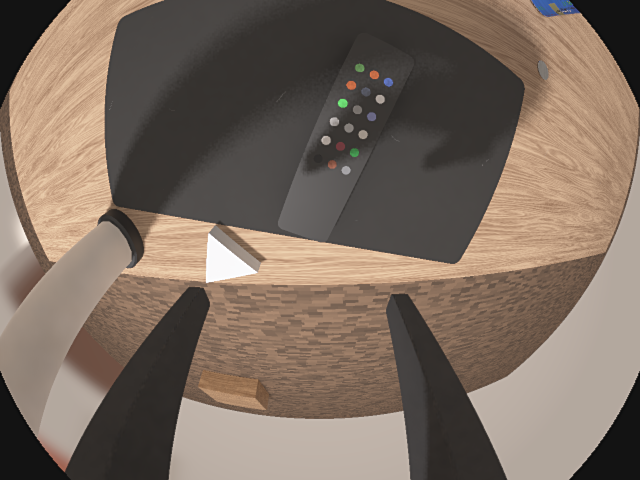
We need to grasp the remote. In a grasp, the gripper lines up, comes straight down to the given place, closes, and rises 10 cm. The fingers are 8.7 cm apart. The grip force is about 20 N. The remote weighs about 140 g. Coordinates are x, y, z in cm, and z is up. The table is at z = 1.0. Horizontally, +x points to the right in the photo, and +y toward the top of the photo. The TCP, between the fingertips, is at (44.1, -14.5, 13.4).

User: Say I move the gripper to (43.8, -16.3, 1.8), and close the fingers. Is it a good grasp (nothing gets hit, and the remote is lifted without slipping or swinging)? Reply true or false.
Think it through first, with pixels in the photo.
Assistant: Open fingertips: (260, 219) and (351, 220)
Their height above the table: 0.8 cm
Way in: clear.
The fingers overlap it by 1.1 cm from their tips.
Width at the pads: 5.0 cm
Once gripped, the pads press on it about 5° from head-on.
Weight: about 140 g
Center of mass: (341, 140), 8.0 cm horizontally from the middle of where it's gripped
The pads can hold that.
Answer: true
